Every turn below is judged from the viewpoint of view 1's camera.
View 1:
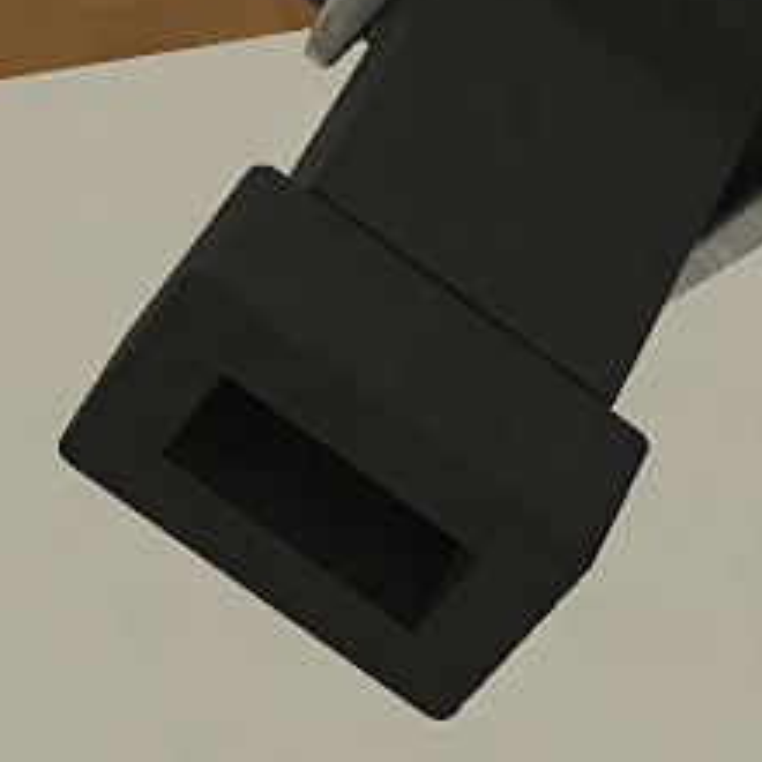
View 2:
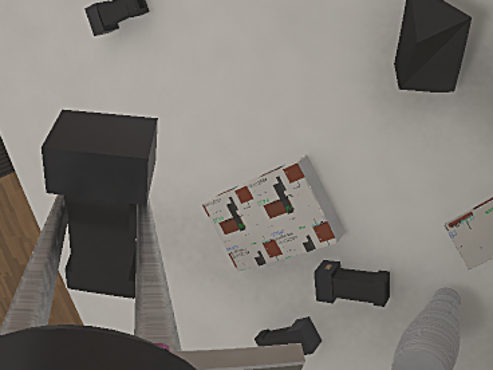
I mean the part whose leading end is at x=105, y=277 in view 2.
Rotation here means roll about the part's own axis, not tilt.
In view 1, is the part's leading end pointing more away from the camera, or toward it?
toward
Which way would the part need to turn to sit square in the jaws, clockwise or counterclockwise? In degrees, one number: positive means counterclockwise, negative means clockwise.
-8
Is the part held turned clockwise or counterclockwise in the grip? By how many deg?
counterclockwise, 8°
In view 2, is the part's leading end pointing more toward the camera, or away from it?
away
